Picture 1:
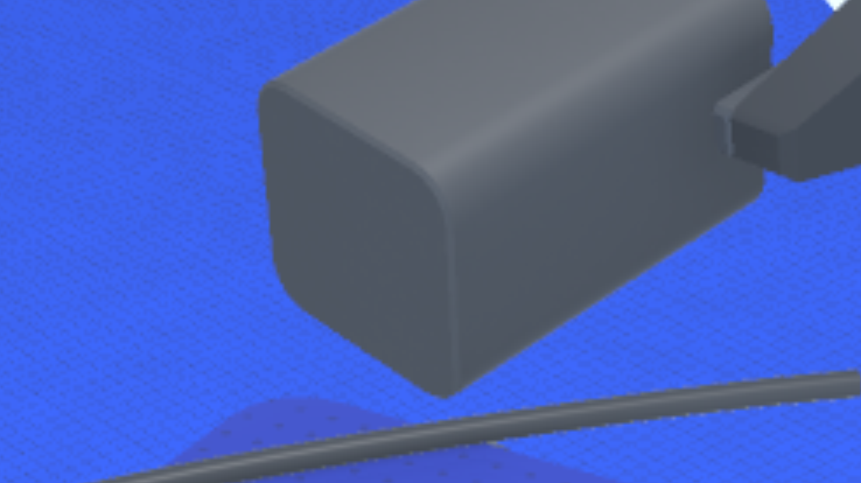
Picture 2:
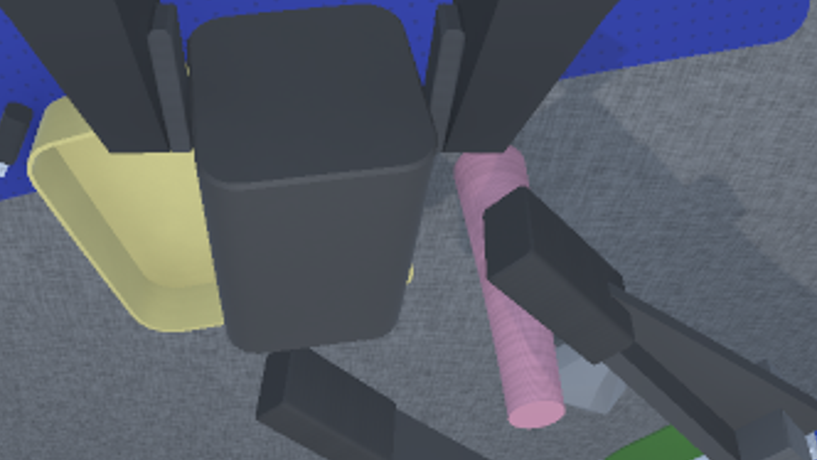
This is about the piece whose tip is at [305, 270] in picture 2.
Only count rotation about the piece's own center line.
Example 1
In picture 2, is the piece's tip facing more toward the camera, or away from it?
Away

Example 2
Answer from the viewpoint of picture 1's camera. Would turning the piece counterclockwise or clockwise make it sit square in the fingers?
Counterclockwise
